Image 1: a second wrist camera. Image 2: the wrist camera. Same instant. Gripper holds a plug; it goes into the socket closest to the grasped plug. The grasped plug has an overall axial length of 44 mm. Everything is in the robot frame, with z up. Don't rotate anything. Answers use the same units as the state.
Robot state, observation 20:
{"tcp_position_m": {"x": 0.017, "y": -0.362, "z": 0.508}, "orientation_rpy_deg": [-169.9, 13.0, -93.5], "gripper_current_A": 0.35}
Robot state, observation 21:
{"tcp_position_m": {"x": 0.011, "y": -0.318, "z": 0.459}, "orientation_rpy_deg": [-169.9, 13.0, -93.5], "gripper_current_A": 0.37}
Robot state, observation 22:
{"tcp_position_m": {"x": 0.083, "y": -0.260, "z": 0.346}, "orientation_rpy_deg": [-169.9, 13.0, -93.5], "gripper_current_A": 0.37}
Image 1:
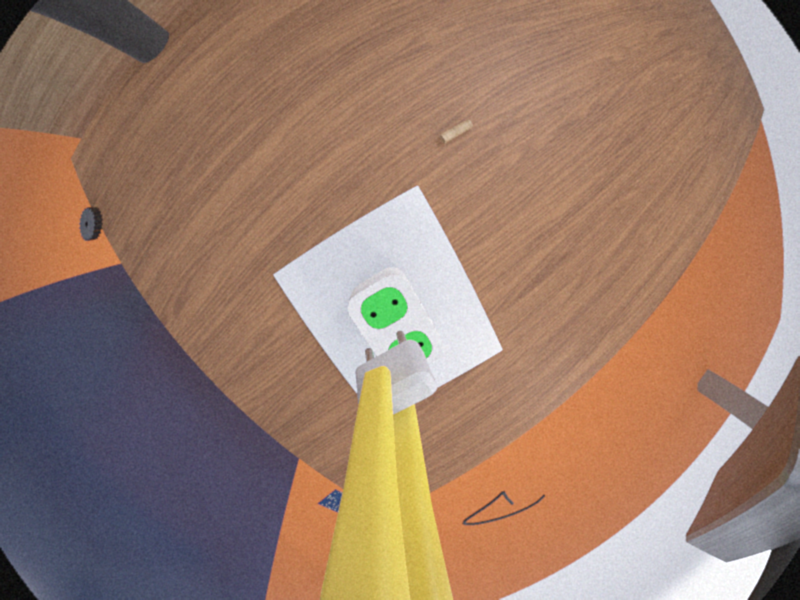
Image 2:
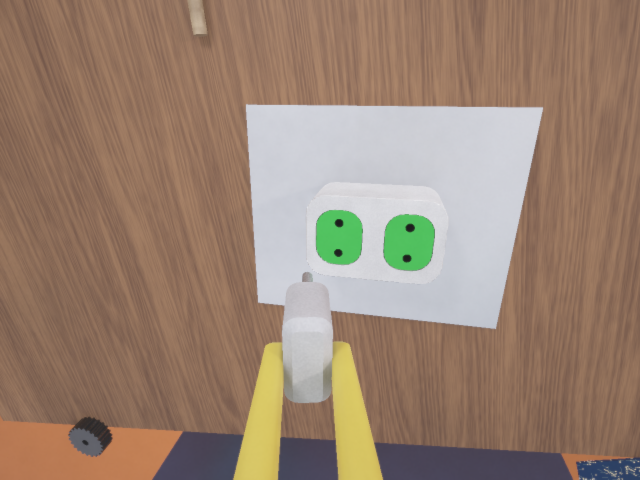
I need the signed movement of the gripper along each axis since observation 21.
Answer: {"x": 0.072, "y": 0.058, "z": -0.113}

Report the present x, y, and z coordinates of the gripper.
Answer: {"x": 0.083, "y": -0.260, "z": 0.346}

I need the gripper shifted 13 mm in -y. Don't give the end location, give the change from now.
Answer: {"x": 0.000, "y": -0.013, "z": 0.000}
